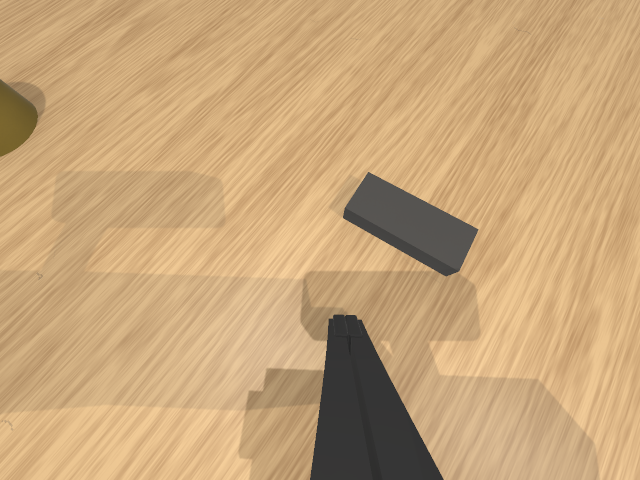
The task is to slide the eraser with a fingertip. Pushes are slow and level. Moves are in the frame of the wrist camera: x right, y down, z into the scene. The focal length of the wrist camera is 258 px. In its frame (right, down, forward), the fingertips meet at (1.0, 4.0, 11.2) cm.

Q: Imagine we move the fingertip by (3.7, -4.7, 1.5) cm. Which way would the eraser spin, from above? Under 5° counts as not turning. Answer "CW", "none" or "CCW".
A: CCW
